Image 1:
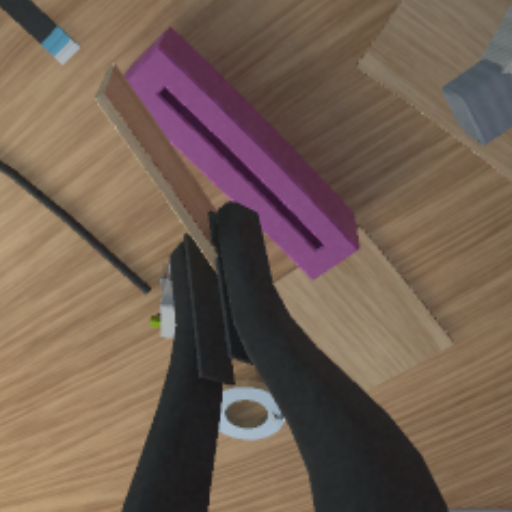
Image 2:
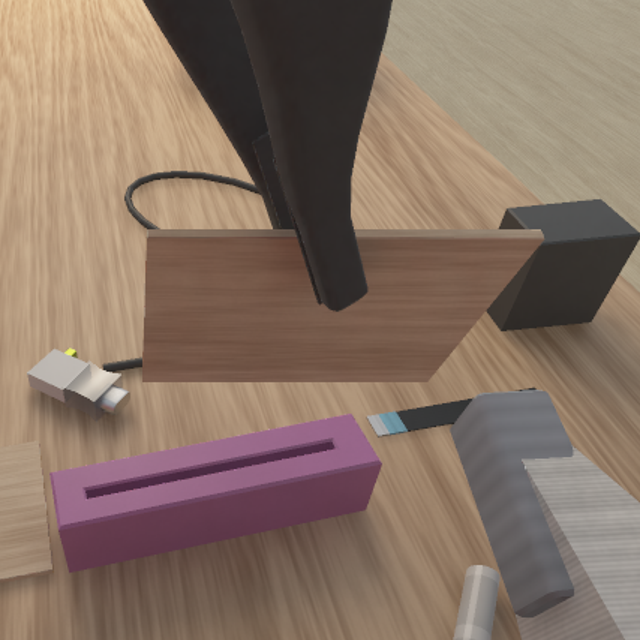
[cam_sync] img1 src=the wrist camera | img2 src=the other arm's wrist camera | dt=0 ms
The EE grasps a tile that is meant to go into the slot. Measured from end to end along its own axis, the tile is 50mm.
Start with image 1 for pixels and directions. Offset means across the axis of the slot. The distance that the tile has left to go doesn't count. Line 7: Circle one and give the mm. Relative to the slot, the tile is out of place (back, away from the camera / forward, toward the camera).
Forward, toward the camera, 9.6 mm
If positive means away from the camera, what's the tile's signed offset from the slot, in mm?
-9.6 mm
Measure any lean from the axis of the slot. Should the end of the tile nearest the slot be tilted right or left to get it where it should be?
right
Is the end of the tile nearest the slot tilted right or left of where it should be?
left
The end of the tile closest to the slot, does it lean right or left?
It leans left.
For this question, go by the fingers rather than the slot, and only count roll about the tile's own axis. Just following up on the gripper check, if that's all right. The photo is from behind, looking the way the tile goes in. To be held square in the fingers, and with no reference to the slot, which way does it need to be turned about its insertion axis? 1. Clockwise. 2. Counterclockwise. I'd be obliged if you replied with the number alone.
2
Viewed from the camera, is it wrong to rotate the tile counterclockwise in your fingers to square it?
No
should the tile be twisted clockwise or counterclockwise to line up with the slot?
counterclockwise
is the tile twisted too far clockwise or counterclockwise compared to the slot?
clockwise
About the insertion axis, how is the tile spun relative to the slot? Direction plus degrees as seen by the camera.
CW 12°
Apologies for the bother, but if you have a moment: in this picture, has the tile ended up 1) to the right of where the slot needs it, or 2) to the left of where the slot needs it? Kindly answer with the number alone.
2
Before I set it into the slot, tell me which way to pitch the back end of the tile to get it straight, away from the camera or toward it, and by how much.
Away from the camera by 14°
